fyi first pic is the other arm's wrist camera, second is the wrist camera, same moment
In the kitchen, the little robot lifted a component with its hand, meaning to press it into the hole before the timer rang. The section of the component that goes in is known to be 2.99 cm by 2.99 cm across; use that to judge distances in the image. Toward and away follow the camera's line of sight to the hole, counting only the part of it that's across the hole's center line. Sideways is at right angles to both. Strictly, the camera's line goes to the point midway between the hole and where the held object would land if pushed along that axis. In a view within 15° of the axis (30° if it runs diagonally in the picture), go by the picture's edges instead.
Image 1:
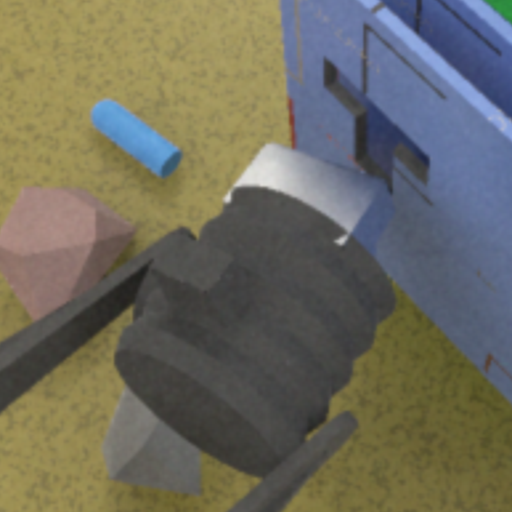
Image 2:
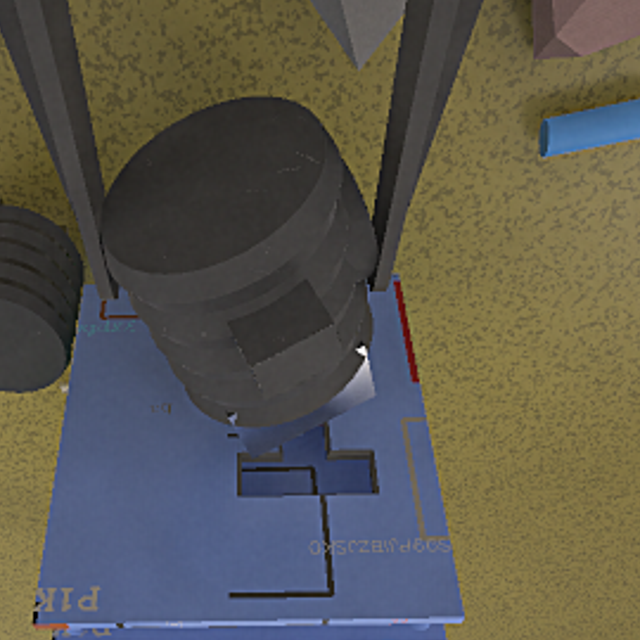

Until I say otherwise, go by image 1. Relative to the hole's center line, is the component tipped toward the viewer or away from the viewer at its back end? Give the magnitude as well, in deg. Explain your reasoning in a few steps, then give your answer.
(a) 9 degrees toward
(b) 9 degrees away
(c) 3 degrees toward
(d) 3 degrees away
If it were straight, the component would be seen about 73° from end-on
It's seen about 64° from end-on
Its back end leans 73 - 64 = 9° toward the viewer, so its tip points away from the viewer
Final answer: a

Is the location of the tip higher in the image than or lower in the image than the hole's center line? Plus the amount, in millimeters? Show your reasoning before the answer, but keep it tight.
Tip at [344, 203], hole at [374, 143]
Gap along the axis ≈ 12.0 mm
Pushed straight in, it lands at [385, 169]
Its miss has a component of 27.4 px toward the bottom of the picture
Scale that way ≈ 4.64 px/mm
Offset = 27.4 / 4.64 = 5.9 mm
Final answer: Lower, 5.9 mm

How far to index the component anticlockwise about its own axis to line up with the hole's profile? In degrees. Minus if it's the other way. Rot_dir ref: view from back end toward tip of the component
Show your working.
Across its tip, its midline runs from [291, 184] to [399, 222]
Matched to the hole, that would run from [288, 172] to [401, 235]
So it's rolled about 19° anticlockwise
Final answer: -19

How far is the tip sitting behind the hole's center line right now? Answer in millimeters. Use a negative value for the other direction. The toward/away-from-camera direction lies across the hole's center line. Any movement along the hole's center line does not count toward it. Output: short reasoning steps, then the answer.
Image 1: tip at [344, 203], hole at [374, 143]
Image 2: tip at [289, 384], hole at [304, 439]
Let g be the gap along the axis, d the offset away from image 1's camera, and s the offset downward in image 1
s ≈ 5.9 mm
In image 1 it looks 12.8 mm out along the axis: 0.94 g + 0.33 d = 12.8
In image 2 it looks 12.1 mm out along the axis: 0.63 g + 0.76 d + 0.17 s = 12.1
Solving: g = 12.0 mm, d = 4.7 mm
Final answer: +4.7
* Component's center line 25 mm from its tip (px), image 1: [279, 295]
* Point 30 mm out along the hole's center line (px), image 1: [265, 229]
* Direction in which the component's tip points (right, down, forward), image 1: [0.50, -0.65, 0.57]
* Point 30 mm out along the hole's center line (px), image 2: [314, 345]
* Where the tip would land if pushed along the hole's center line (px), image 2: [287, 419]

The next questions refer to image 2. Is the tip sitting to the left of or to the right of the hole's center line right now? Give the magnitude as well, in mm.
Left, 4.6 mm
